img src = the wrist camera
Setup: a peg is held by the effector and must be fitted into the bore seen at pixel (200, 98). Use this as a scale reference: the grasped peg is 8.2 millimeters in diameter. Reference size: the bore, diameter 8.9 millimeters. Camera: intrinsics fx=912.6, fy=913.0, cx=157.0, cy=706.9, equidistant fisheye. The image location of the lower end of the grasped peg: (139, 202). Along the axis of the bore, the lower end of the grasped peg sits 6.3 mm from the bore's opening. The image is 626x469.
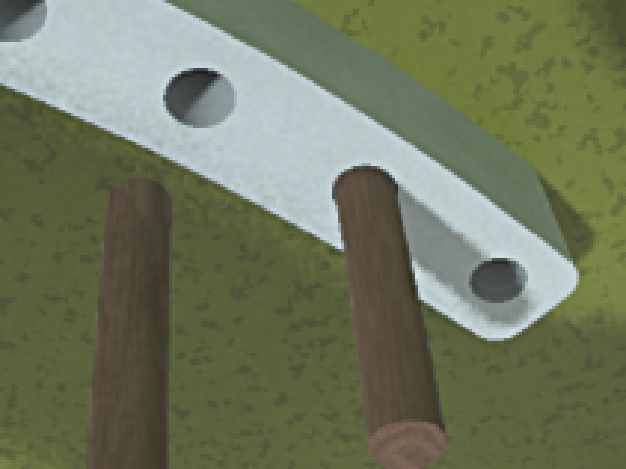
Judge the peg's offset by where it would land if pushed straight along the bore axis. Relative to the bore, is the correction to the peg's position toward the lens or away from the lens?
Toward the lens

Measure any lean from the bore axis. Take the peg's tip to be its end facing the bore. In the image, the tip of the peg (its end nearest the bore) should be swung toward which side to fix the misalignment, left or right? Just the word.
right

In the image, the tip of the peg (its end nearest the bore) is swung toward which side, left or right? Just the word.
left

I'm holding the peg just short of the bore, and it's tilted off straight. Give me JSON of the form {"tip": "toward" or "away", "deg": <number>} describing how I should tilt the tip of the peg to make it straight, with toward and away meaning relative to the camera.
{"tip": "away", "deg": 2}

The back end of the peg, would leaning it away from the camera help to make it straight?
No
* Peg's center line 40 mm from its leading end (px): (128, 442)
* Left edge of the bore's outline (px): (163, 95)
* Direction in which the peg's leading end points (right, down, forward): [0.02, -0.93, 0.36]
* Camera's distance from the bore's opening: 12.0 cm
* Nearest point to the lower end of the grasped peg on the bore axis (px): (199, 122)
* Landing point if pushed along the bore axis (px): (142, 176)
